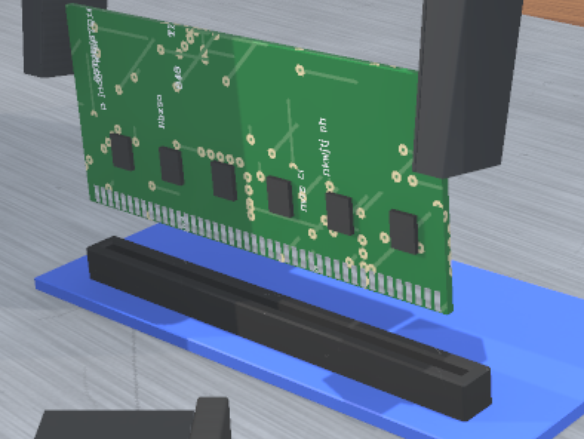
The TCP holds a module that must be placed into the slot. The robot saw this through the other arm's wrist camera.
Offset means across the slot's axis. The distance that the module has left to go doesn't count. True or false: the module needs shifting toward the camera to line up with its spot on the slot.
True
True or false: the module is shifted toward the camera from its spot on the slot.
False
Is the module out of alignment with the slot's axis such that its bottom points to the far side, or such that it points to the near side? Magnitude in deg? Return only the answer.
0 deg
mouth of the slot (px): (267, 300)
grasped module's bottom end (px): (253, 251)
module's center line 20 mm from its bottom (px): (244, 148)
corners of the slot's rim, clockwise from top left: (107, 247), (117, 243), (462, 365), (453, 371)
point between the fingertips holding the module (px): (238, 114)
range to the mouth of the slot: 27.5 cm
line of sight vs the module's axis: 66 deg
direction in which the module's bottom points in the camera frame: [0.05, 0.94, 0.32]
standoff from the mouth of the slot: 9 mm
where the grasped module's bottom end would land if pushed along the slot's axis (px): (257, 297)
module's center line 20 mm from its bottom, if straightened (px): (244, 148)
